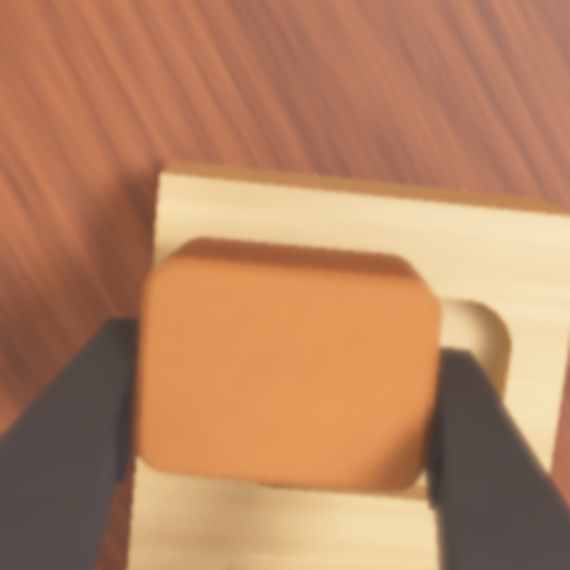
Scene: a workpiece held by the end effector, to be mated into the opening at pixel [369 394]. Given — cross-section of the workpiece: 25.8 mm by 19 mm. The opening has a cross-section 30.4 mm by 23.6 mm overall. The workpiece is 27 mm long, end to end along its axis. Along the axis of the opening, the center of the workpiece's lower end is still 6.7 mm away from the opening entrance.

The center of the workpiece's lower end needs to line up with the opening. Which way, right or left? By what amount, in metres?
Right, 0.009 m

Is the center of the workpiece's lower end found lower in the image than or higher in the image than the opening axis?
Higher

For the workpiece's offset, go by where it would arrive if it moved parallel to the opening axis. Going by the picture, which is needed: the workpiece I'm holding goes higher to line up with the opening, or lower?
lower

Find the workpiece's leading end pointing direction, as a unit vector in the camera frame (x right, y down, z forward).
[0.00, -0.18, 0.98]

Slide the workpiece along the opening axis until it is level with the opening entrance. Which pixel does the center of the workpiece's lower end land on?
[288, 323]

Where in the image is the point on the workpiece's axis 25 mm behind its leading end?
[286, 374]

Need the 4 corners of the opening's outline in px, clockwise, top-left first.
[244, 276], [518, 304], [489, 507], [223, 483]

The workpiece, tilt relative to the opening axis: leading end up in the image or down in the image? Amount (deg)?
Down, 2.7 degrees

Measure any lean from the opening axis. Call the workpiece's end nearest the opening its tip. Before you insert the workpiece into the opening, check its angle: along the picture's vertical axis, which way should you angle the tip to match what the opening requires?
Up

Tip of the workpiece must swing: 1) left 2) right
1

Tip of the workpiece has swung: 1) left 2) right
2

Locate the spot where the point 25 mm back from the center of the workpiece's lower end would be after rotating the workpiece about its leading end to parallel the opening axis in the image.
[298, 387]
